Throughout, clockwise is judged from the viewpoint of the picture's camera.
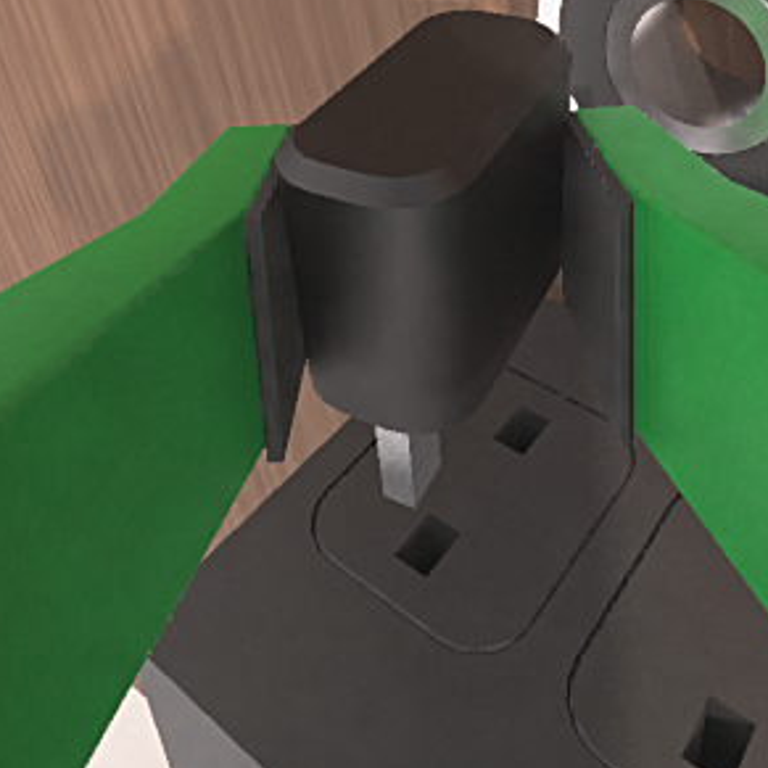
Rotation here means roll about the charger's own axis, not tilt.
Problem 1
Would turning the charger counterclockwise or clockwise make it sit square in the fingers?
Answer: counterclockwise
